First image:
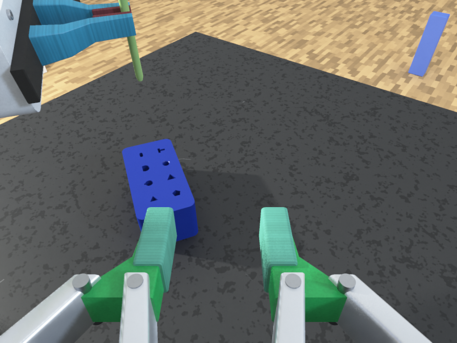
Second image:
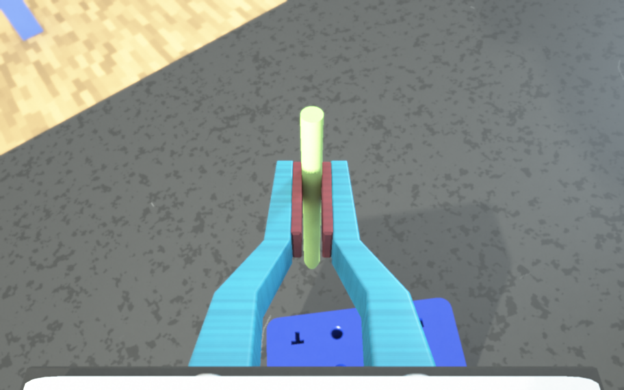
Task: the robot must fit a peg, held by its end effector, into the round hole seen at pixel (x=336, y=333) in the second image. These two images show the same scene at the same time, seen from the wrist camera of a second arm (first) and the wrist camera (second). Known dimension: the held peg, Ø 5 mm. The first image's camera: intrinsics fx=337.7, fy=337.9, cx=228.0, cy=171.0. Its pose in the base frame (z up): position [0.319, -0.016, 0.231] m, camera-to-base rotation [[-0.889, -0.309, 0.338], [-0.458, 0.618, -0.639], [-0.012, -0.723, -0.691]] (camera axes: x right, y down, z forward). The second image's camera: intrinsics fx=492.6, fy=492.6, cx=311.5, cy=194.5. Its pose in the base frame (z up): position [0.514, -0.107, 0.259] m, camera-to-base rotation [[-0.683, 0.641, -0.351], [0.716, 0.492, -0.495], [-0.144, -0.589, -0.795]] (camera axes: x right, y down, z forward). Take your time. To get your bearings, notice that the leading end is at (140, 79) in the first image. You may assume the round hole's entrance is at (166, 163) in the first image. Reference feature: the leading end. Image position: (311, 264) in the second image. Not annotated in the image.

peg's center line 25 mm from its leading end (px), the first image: (133, 47)
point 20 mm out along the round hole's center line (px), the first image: (162, 144)
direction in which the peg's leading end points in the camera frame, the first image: [-0.02, 0.62, 0.78]
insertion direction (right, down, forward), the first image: [0.01, 0.72, 0.69]
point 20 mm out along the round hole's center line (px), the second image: (332, 316)
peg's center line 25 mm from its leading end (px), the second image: (311, 223)
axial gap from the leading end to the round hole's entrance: 79.1 mm
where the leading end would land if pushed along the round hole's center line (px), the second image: (337, 347)
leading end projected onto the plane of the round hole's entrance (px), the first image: (158, 164)
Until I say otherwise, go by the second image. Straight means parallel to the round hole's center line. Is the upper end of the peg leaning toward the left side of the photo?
No
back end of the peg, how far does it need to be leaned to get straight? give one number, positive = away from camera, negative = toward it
+2°
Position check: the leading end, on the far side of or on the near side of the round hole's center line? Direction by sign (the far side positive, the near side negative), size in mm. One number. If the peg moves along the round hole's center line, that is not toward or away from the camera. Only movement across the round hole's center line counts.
-6.4
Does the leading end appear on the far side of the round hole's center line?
no
